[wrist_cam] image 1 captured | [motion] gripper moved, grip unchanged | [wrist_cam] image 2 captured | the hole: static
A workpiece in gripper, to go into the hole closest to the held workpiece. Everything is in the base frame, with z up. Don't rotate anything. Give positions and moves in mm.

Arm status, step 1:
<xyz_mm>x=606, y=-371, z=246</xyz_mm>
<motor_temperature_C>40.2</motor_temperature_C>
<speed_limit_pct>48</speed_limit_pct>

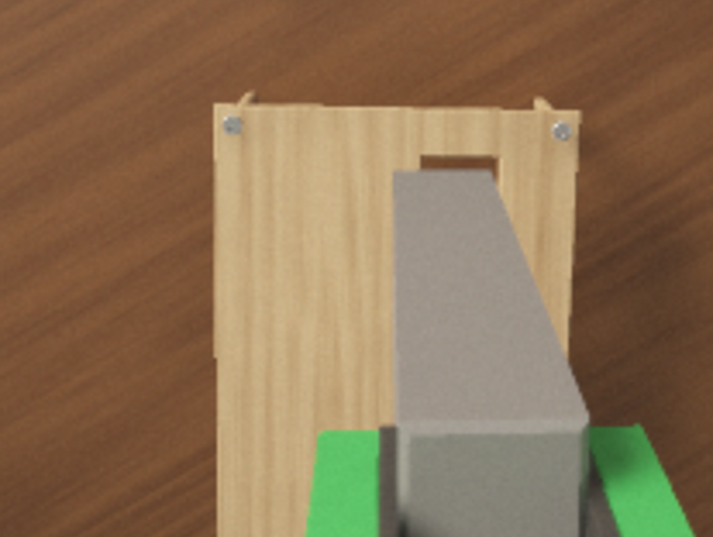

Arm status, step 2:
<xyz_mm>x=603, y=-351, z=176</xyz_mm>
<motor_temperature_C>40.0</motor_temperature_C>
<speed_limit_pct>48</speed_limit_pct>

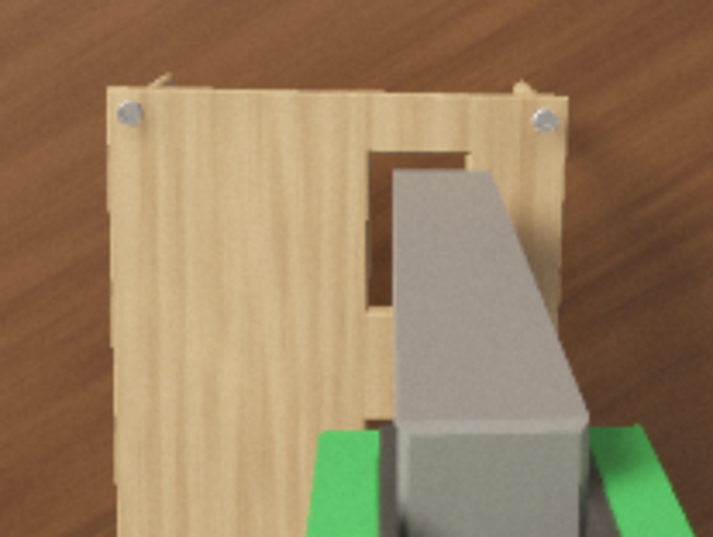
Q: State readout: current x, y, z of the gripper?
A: x=603, y=-351, z=176
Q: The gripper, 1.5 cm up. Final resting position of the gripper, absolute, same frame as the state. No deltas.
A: x=603, y=-351, z=191
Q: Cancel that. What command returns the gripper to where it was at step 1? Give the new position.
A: x=606, y=-371, z=246
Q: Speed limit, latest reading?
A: 48%
